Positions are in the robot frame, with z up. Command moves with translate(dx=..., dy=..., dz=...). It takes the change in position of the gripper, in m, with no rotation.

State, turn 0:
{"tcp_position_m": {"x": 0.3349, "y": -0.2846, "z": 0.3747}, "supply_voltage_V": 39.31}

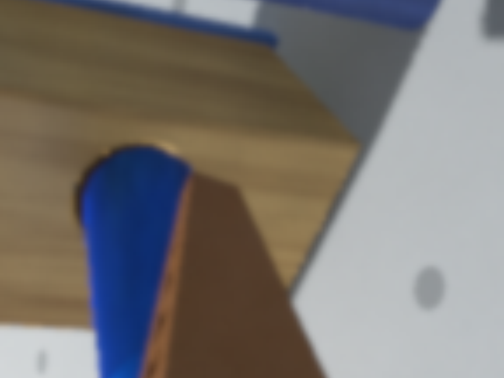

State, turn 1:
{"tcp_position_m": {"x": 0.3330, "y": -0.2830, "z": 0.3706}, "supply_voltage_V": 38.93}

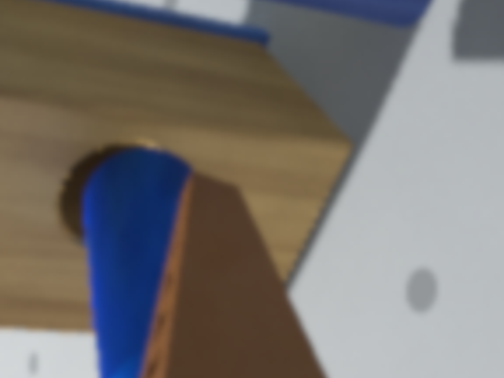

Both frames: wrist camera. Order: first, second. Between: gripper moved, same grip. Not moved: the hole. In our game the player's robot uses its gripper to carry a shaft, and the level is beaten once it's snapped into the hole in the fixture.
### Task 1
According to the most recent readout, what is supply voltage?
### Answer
38.93 V
